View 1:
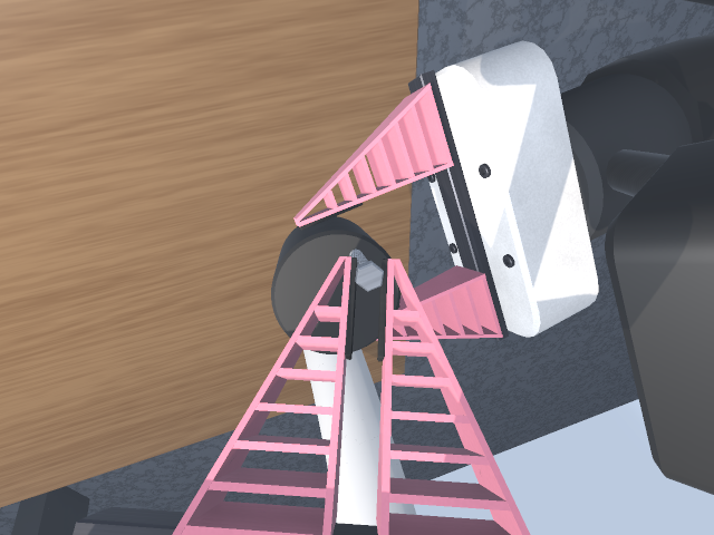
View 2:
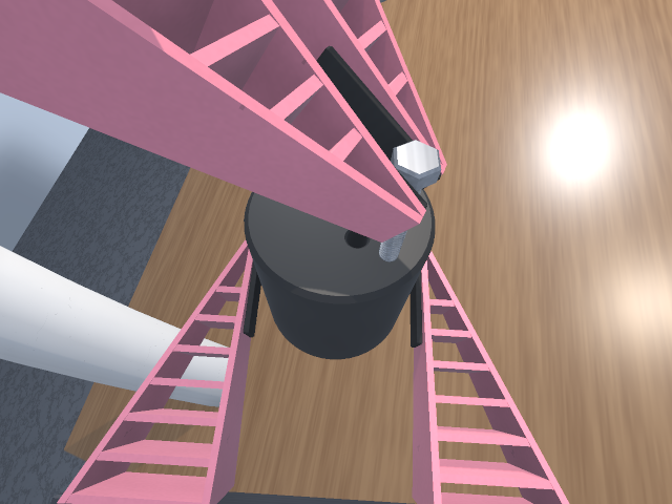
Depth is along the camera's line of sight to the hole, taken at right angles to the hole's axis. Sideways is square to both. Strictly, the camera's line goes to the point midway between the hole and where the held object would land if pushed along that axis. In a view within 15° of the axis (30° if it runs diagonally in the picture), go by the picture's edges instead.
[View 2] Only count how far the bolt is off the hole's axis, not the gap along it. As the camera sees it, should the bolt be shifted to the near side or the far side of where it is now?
the far side

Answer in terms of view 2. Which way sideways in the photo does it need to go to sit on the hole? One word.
left

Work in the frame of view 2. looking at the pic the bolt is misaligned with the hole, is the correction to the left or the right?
to the left

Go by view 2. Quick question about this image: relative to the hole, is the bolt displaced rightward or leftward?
It's displaced rightward.
